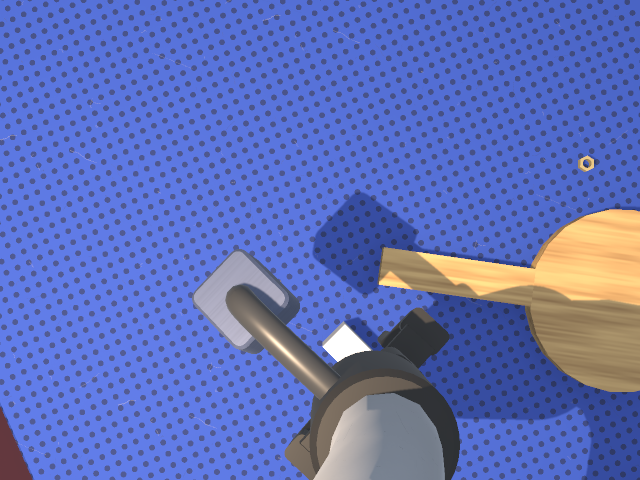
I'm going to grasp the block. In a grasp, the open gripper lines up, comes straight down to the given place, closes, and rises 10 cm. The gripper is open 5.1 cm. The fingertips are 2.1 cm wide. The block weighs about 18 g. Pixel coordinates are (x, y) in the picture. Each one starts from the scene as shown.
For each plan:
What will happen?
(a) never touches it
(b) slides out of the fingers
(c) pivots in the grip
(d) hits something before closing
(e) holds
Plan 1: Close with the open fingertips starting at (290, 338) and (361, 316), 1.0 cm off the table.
b
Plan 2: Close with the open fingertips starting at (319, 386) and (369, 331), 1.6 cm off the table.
e
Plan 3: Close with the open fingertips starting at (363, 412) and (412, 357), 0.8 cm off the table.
a
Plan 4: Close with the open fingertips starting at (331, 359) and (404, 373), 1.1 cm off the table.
d
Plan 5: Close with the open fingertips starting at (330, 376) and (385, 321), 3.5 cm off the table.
a
